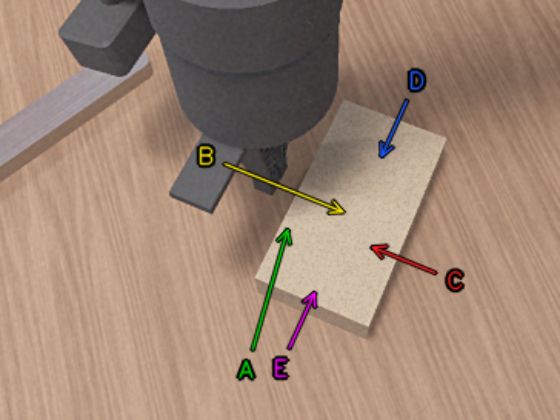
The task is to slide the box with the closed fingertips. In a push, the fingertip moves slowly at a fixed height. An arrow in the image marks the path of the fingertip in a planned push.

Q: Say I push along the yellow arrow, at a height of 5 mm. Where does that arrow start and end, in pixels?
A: From [224, 163] to [342, 211]

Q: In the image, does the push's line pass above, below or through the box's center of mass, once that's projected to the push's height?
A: Through it

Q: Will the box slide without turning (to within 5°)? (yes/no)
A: yes
